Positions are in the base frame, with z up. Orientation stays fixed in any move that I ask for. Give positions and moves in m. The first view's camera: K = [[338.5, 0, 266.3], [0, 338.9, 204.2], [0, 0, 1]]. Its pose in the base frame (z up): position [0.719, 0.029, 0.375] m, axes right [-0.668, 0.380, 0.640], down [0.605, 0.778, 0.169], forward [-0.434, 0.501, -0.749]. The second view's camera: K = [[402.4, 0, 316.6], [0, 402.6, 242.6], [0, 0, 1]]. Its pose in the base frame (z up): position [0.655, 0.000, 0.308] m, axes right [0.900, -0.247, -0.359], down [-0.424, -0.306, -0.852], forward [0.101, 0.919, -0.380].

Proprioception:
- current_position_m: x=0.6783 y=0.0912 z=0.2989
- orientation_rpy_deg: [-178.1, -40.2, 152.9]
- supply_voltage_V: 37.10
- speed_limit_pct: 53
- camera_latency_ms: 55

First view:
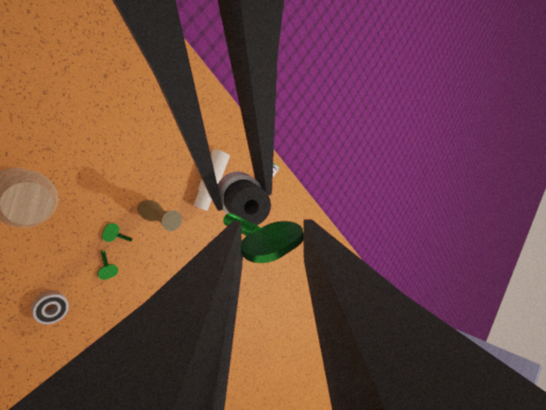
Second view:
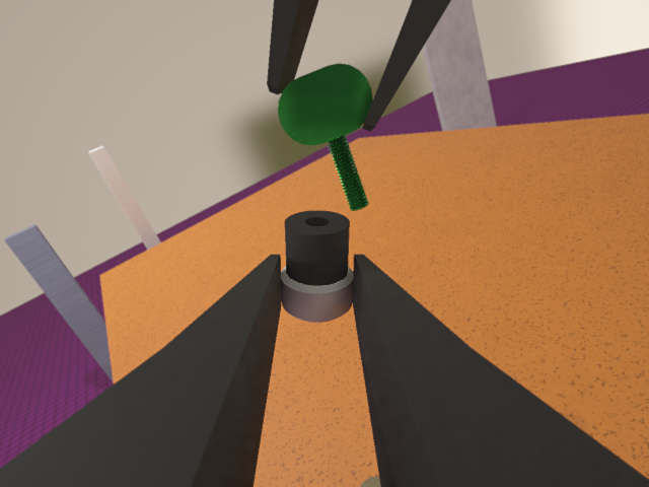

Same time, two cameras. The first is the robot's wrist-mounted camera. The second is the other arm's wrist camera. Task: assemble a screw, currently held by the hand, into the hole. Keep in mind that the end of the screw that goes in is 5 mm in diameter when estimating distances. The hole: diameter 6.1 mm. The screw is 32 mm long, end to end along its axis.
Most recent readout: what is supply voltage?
37.10 V
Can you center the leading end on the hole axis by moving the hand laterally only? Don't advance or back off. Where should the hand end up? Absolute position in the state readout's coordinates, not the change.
x=0.6690 y=0.0934 z=0.3026
